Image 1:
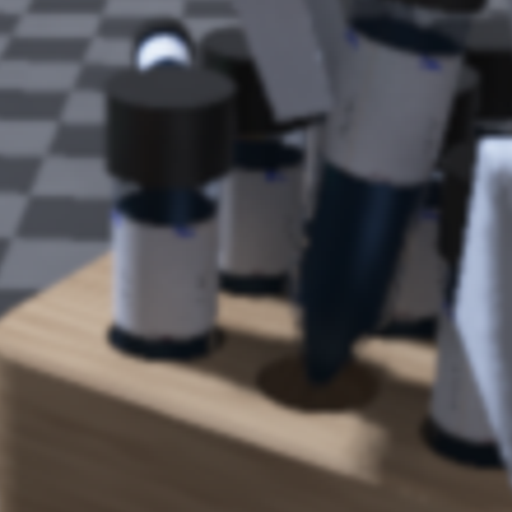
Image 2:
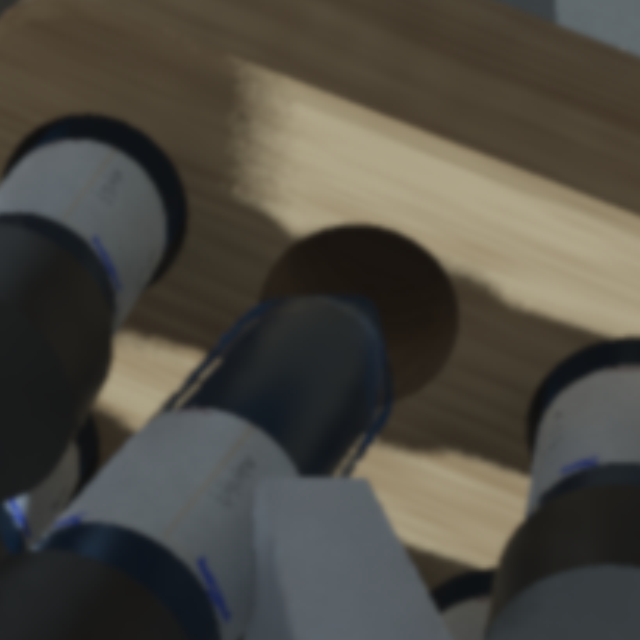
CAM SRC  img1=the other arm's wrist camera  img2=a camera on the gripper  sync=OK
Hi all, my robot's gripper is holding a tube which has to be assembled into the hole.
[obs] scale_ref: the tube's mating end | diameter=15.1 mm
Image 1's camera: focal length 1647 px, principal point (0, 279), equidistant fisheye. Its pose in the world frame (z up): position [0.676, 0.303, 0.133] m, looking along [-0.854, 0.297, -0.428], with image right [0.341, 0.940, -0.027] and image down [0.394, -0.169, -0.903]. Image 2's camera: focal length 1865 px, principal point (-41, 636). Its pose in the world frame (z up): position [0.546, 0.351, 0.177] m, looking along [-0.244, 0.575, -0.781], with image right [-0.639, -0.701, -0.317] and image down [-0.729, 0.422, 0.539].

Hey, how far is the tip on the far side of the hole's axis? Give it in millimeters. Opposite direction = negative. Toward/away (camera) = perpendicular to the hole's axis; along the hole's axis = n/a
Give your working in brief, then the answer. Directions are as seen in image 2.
Image 2: tip at (357, 314), hole at (357, 317)
Image 1: tip at (317, 382), hole at (318, 383)
Let g be the gap along the axis, d the offset away from image 2's camera, and s the offset to the right in image 2
s ≈ -0.1 mm
In image 2 it looks -0.3 mm out along the axis: 0.42 g + 0.91 d = -0.3
In image 1 it looks 0.2 mm out along the axis: 0.88 g + 0.44 d + 0.18 s = 0.2
Solving: g = 0.5 mm, d = -0.6 mm
=> -0.6
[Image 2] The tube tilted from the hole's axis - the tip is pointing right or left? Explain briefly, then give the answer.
Tip at (357, 314)
50 mm back along its center line: (125, 608)
If it were straight, that would be at (246, 615)
The difference has a component of 116.8 px left
At about 14.73 px/mm, that's 116.8 / 14.73 = 7.9 mm
Its tail end leans asin(7.9 / 50) = 9° that way, so its tip points right
=> Right
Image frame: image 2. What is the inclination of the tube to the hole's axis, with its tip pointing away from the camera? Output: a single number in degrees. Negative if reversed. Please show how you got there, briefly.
Tip at (357, 314)
50 mm back along its center line: (125, 608)
If it were straight, that would be at (246, 615)
The difference has a component of 41.1 px away from the camera
At about 12.04 px/mm, that's 41.1 / 12.04 = 3.4 mm
Its tail end leans asin(3.4 / 50) = 4° that way, so its tip points towards the camera
=> -4
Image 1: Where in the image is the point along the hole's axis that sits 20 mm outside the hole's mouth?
(326, 253)
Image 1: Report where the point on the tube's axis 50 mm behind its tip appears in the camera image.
(403, 45)
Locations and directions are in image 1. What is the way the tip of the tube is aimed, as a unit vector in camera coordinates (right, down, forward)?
[-0.14, 0.88, 0.45]
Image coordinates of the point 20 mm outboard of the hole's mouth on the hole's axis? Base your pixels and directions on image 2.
(319, 419)
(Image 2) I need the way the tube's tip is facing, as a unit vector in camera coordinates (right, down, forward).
[0.47, -0.53, 0.71]
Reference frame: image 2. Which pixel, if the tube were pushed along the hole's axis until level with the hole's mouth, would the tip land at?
(358, 312)
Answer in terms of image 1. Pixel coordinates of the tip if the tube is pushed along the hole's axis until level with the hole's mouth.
(316, 385)
